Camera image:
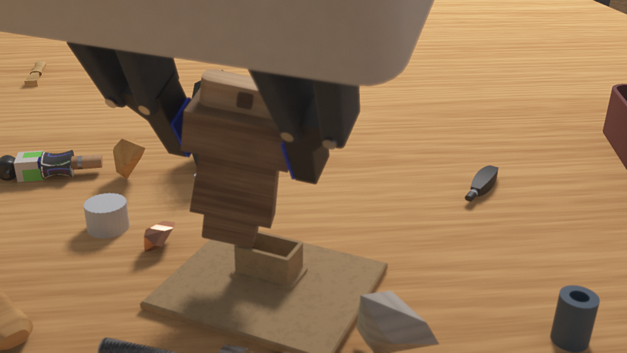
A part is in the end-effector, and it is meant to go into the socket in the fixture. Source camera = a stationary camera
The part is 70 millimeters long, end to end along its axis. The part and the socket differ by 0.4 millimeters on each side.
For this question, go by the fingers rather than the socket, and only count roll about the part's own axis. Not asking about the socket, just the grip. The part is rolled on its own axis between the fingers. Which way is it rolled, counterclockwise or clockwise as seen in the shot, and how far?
Counterclockwise, 17°
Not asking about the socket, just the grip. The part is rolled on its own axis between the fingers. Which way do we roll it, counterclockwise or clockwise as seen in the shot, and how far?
Clockwise, 17°
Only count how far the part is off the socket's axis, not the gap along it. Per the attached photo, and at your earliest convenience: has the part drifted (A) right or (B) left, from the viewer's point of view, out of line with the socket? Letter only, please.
B
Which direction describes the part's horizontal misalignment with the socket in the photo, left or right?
Left
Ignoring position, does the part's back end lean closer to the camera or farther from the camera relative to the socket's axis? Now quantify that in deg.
5 degrees closer
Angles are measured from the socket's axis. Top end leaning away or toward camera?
toward
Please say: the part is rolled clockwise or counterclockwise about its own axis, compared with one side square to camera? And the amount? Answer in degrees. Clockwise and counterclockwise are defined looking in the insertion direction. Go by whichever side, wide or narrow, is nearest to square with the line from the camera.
9 degrees clockwise
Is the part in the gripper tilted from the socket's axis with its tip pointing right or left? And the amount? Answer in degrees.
8 degrees left
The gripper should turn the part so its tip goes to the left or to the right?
So the tip goes to the right.
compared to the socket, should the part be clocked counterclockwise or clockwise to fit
clockwise
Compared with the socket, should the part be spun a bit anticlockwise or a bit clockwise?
clockwise
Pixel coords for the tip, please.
(230, 235)
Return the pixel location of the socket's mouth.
(268, 243)
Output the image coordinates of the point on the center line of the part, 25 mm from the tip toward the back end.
(236, 185)
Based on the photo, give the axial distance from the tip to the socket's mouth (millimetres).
4.8
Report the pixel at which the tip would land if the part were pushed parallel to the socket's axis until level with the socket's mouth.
(230, 245)
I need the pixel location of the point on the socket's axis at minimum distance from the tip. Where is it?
(268, 234)
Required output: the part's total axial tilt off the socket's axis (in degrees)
10
